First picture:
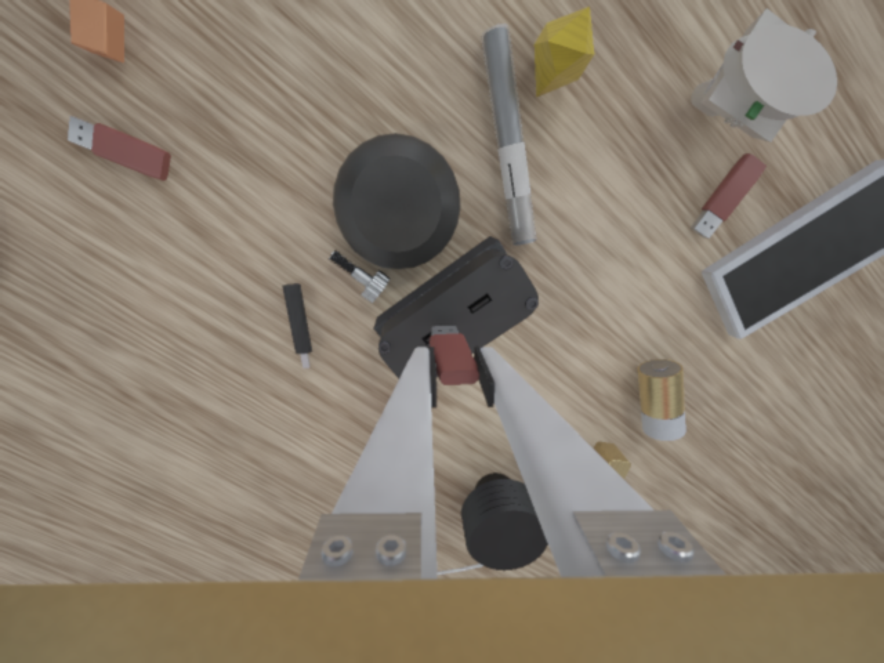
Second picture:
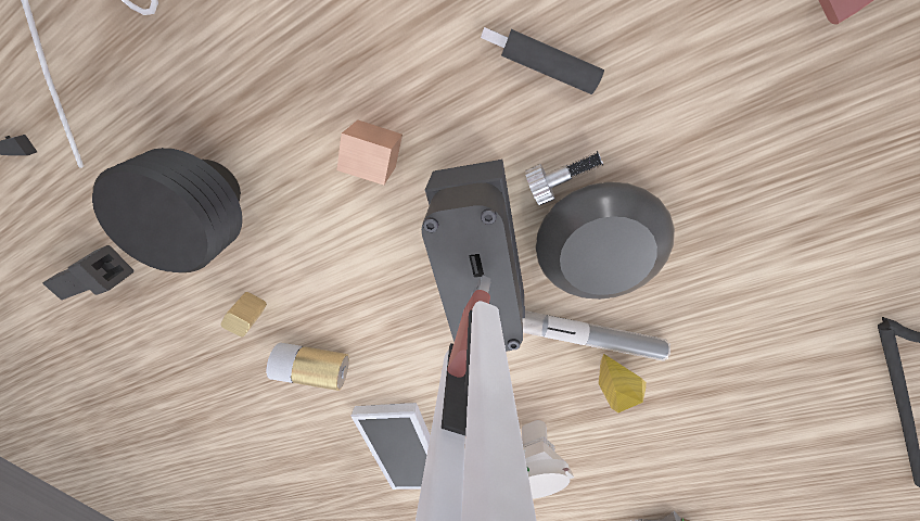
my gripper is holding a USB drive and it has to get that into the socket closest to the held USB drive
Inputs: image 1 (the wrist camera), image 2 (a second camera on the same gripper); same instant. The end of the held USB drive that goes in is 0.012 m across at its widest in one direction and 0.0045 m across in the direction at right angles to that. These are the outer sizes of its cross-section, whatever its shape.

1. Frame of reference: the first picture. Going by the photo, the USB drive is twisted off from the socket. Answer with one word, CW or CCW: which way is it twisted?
CW

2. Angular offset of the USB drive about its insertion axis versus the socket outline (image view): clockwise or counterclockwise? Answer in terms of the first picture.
clockwise

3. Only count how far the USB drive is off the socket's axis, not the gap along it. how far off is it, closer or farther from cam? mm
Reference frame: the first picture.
closer, 4 mm

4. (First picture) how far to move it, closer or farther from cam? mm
farther, 4 mm

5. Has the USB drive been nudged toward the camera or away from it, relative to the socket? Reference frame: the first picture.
Toward it

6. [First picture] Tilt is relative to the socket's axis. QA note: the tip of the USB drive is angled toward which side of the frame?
Left

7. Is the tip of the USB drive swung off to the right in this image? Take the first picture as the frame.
No.

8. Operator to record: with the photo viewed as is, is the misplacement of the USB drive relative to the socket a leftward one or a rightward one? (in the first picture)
Rightward

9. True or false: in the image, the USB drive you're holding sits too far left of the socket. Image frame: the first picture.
False

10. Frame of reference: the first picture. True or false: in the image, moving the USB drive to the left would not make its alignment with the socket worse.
True

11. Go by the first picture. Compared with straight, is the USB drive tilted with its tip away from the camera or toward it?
It's tilted with its tip toward the camera.
